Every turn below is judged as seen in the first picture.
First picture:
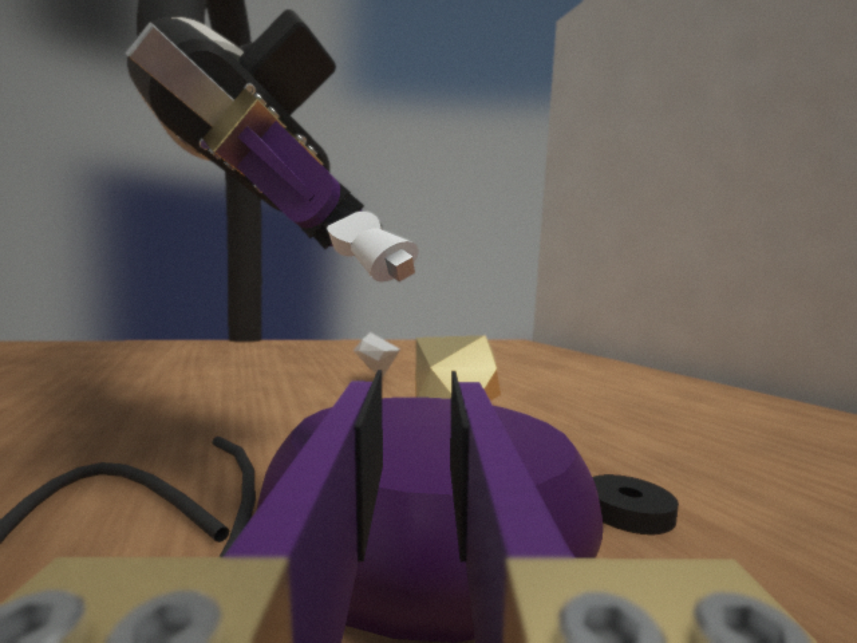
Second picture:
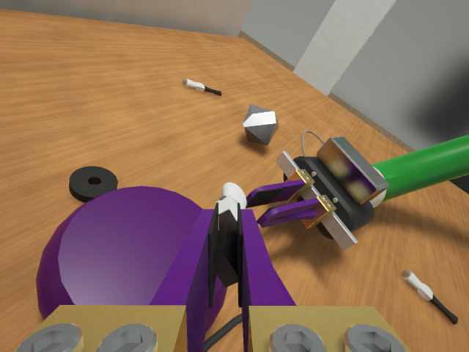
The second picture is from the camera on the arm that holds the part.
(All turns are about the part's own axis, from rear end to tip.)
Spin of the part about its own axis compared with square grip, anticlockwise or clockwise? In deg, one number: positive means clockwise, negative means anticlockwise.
29
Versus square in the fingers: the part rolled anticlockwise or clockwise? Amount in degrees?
Clockwise, 29 degrees
